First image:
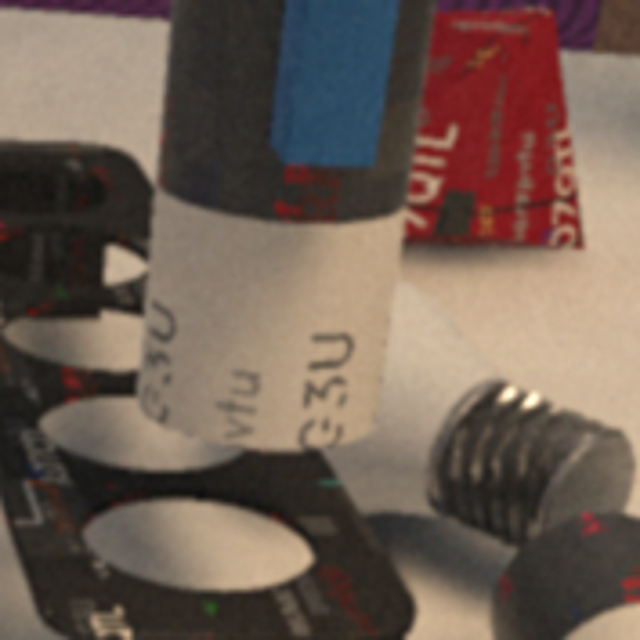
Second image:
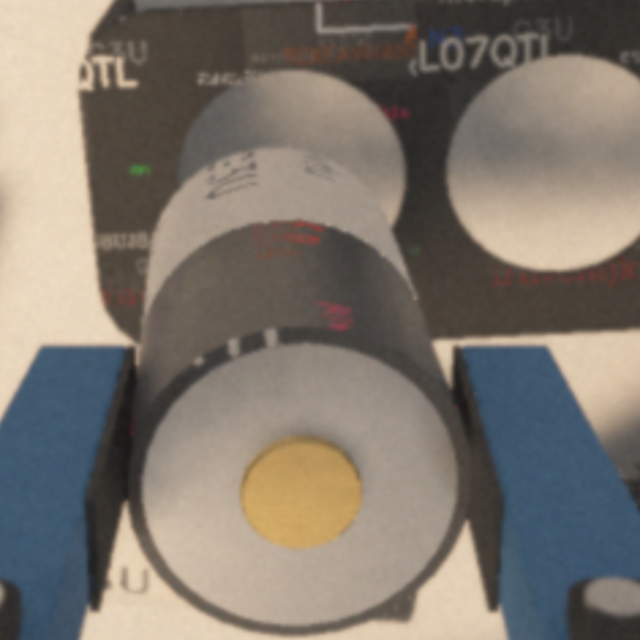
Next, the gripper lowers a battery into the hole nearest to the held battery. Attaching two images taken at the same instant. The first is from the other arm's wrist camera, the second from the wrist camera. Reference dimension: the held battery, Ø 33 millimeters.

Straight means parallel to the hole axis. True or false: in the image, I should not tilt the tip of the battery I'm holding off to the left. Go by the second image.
True
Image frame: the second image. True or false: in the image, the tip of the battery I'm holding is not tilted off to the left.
False
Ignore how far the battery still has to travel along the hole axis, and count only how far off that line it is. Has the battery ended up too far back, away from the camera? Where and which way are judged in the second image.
Yes
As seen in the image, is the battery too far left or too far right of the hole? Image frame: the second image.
Too far left
